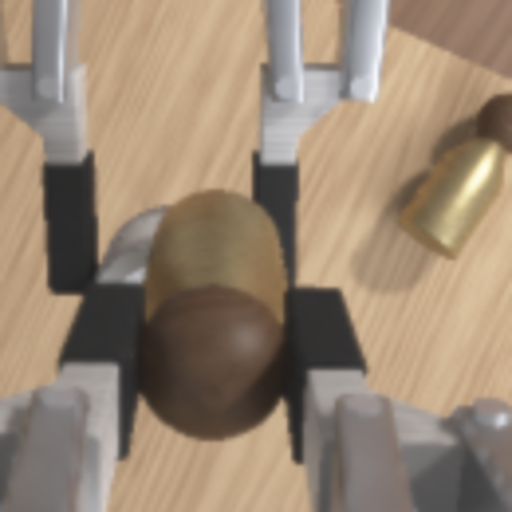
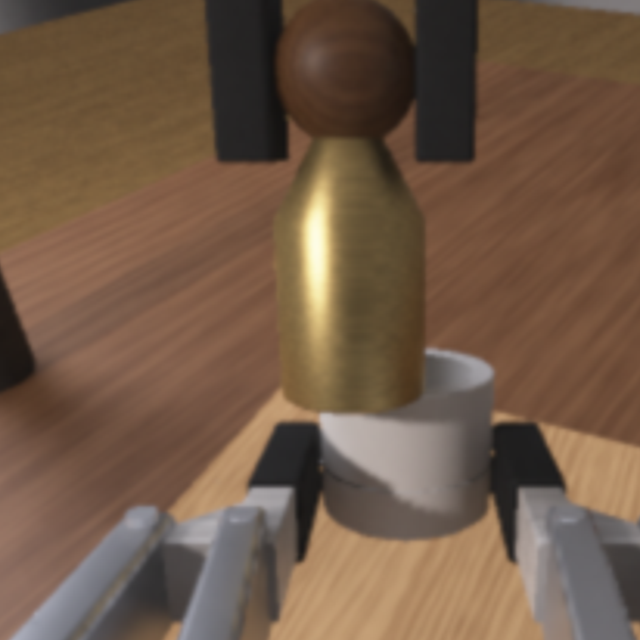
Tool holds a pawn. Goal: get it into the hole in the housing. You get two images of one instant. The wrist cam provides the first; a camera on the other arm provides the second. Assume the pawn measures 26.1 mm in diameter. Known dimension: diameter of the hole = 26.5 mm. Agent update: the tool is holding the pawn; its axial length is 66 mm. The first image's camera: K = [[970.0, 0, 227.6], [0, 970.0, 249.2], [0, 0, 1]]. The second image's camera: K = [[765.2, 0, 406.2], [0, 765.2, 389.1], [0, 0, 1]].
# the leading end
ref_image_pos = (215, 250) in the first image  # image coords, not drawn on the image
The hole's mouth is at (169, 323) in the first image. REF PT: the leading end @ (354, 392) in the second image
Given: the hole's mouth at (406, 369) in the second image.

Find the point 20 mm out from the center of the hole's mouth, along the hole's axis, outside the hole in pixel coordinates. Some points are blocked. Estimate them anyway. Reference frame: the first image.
(163, 363)

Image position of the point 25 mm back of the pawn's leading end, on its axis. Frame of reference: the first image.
(214, 293)

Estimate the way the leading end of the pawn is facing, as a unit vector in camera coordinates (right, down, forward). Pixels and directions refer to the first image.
[0.00, -0.31, 0.95]

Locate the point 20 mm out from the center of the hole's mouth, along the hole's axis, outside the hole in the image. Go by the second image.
(406, 271)

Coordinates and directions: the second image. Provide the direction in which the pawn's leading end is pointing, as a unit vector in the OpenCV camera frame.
[0.00, 0.96, 0.30]

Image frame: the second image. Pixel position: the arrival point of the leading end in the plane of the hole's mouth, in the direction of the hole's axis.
(354, 393)

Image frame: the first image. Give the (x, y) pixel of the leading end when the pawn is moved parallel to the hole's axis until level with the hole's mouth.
(215, 250)

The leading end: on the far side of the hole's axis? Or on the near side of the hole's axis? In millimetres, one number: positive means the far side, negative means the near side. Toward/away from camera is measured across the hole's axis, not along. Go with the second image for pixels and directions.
-16
